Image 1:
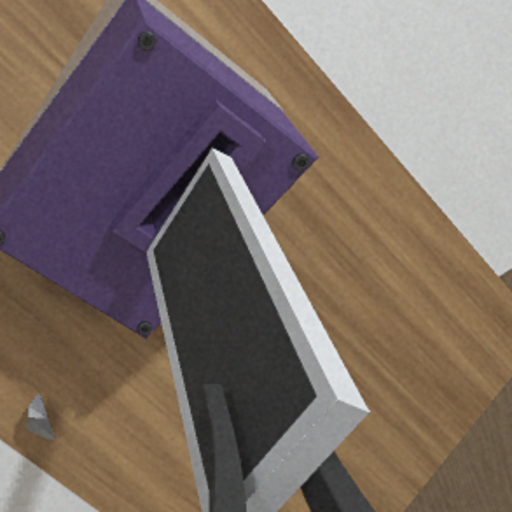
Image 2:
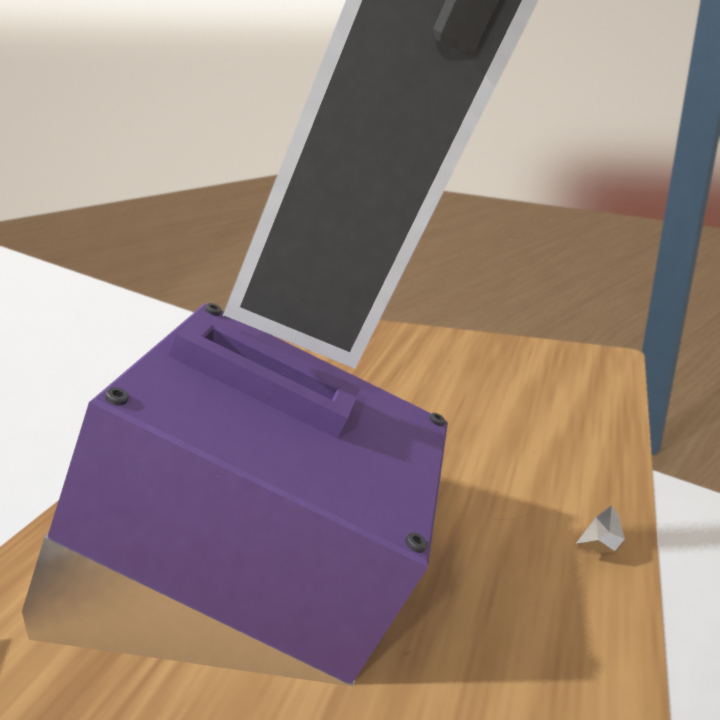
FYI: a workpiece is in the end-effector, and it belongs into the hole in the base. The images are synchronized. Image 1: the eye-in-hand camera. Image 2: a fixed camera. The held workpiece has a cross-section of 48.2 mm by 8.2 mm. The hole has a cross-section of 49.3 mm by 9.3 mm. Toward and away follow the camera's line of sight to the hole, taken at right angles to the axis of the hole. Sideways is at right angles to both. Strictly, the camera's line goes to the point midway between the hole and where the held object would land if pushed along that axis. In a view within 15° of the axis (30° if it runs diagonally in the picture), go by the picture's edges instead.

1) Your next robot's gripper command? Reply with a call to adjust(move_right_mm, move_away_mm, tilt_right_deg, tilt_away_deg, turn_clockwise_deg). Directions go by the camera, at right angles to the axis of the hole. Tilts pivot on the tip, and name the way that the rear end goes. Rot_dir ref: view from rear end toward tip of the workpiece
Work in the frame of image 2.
adjust(-2.5, 0.3, 0, -1, 9)
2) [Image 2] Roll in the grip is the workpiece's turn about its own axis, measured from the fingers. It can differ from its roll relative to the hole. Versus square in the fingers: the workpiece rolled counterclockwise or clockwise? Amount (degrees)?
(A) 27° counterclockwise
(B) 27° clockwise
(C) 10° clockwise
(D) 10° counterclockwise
B
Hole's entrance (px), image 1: (187, 188)
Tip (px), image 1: (187, 206)
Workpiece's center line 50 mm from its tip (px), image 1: (211, 276)
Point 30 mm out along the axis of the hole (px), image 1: (199, 223)
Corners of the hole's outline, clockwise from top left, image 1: (220, 132), (238, 146), (156, 239), (138, 227)
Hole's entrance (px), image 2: (272, 362)
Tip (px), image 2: (291, 337)
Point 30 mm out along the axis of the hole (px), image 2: (304, 289)
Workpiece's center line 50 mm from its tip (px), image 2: (349, 206)
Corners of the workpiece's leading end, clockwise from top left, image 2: (227, 305), (355, 358), (355, 368), (222, 315)
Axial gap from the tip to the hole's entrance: 12 mm
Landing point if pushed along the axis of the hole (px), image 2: (278, 365)
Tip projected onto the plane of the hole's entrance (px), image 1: (182, 193)
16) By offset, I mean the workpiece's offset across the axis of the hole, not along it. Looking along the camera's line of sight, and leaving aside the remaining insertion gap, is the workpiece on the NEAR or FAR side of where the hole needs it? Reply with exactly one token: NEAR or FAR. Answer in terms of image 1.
FAR
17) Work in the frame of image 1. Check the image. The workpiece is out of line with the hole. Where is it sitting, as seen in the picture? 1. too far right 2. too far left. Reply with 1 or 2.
2
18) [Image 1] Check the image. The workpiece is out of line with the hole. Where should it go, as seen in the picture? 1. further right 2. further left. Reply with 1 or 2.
1
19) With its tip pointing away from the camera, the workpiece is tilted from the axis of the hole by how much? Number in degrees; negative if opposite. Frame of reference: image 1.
-1
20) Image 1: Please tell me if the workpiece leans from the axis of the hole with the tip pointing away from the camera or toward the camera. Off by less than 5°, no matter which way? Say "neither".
neither
